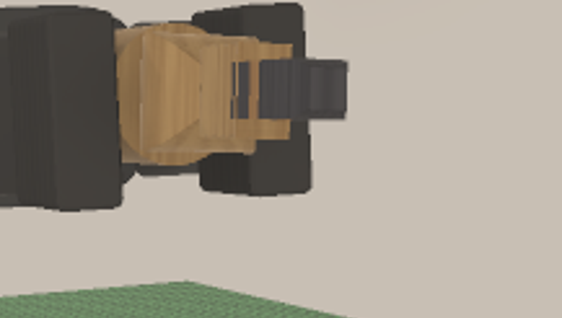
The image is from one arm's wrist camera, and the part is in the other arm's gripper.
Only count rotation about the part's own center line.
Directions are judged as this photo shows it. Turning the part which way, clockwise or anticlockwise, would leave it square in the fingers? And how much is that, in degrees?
Anticlockwise, 5.1°
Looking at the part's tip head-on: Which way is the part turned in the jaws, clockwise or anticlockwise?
Clockwise
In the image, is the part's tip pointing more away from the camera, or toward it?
Toward
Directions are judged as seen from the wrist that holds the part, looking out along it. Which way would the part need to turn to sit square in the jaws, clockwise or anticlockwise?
Clockwise
